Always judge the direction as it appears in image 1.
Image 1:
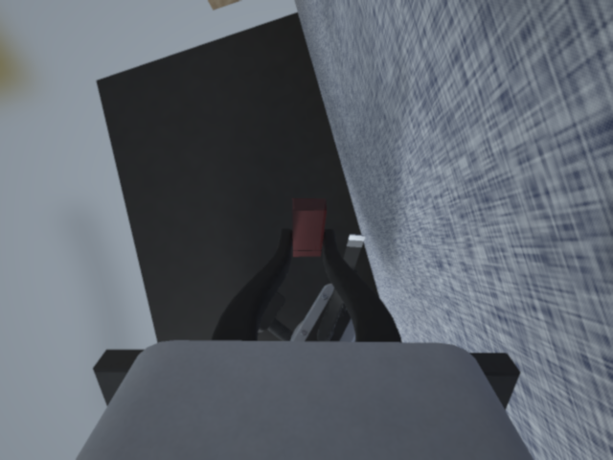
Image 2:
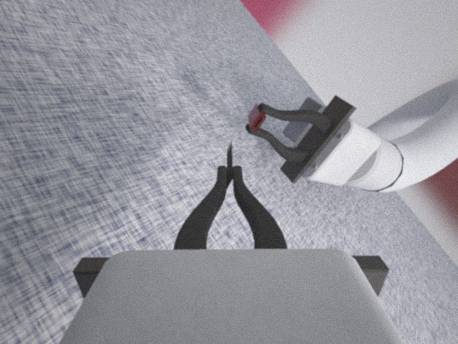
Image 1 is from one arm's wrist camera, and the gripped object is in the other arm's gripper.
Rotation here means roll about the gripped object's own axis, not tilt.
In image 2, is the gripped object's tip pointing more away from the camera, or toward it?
Away
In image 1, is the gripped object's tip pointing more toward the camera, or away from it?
Toward
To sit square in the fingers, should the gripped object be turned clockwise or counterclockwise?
Clockwise
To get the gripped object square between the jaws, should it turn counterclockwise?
No
